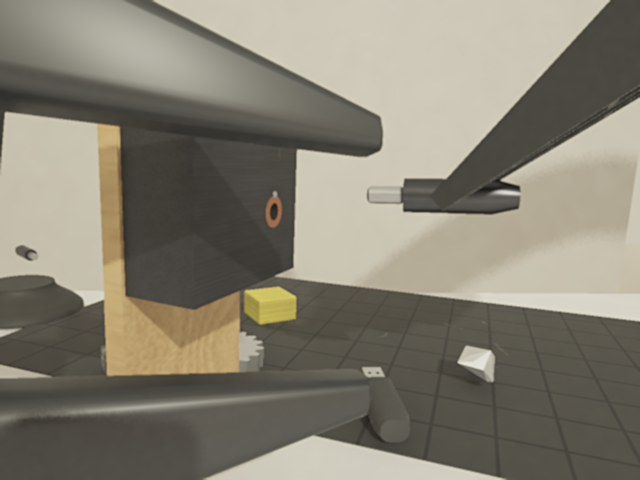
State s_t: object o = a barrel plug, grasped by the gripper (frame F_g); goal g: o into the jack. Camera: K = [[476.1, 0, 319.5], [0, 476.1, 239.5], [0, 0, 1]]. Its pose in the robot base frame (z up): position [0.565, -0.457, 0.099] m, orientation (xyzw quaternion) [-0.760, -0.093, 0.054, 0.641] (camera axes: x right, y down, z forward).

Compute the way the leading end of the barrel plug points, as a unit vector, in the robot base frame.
[-1.00, 0.05, -0.04]

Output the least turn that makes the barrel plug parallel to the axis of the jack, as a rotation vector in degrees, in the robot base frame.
[0, 2, -9]

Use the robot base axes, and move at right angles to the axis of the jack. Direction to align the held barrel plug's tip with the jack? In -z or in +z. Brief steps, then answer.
Move down in the image ≈ 7.9 mm, along [-0.02, -0.10, -0.99]
Move away from the camera ≈ 1.0 mm, along [0.21, 0.97, -0.10]
z: 7.9 × -0.99 + 1.0 × -0.1 = -7.9 mm
So: -z

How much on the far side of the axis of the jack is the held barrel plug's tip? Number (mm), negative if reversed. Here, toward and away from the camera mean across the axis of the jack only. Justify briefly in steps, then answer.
Leading end at (367, 194), jack at (273, 211)
Gap along the axis ≈ 32.8 mm
Pushed straight in, it lands at (274, 188)
Its miss has a component of 1.4 px towards the camera
Scale that way ≈ 1.47 px/mm
Offset = 1.4 / 1.47 = 1.0 mm
So: -1.0

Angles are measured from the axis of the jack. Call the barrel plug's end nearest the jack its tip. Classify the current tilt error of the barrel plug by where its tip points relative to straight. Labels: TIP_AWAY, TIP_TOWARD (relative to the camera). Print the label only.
TIP_TOWARD

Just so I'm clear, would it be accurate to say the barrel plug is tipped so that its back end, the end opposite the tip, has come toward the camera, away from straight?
No

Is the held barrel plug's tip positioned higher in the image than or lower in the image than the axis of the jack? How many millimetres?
higher, 7.9 mm

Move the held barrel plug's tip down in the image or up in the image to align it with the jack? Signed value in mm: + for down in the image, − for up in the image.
7.9
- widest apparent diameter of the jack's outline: 18 px
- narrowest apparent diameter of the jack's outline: 9 px
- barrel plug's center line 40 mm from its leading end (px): (506, 197)
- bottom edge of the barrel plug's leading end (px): (367, 200)
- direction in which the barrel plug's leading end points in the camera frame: [-0.97, -0.04, 0.26]
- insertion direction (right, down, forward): [-0.91, -0.10, 0.40]
